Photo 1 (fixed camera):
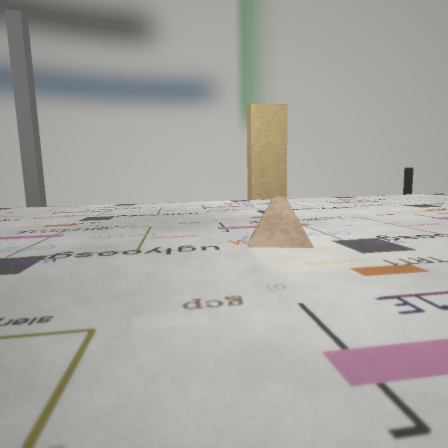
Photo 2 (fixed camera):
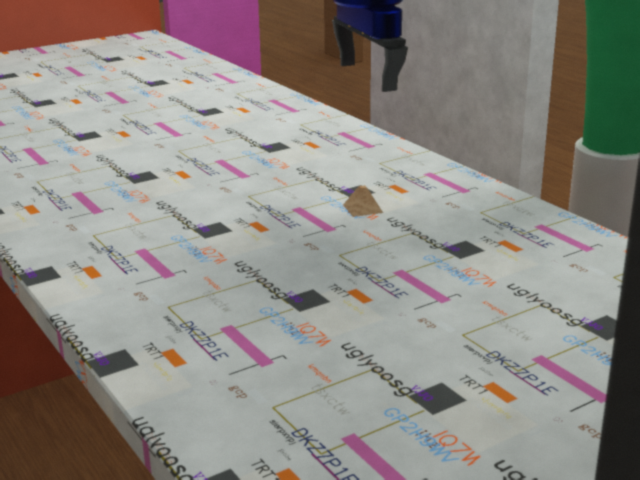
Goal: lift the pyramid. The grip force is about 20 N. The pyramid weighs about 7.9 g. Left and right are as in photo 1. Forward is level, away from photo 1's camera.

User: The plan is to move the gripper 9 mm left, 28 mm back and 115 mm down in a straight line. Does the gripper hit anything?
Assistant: No
